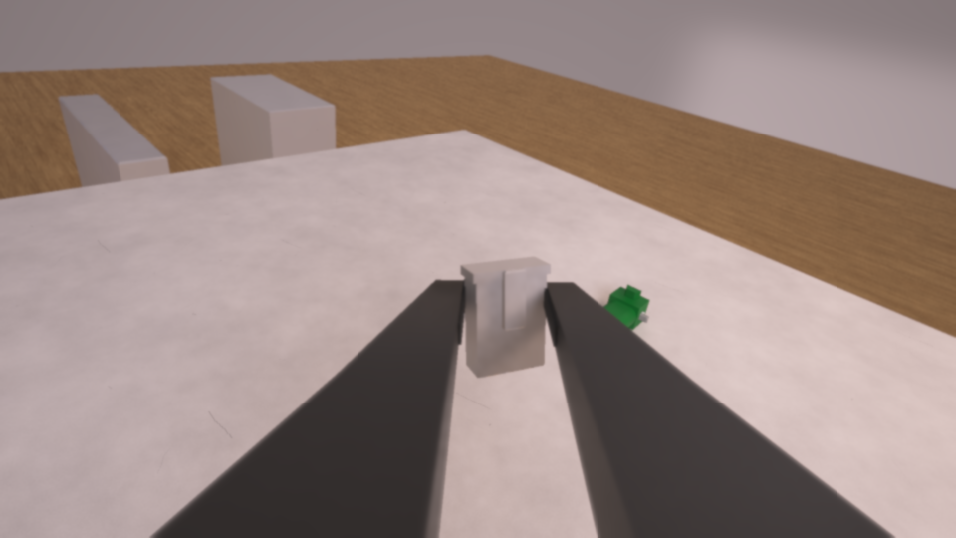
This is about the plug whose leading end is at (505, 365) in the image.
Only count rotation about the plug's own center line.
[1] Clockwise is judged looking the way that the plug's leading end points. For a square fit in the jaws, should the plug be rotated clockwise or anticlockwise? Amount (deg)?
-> Clockwise, 23°
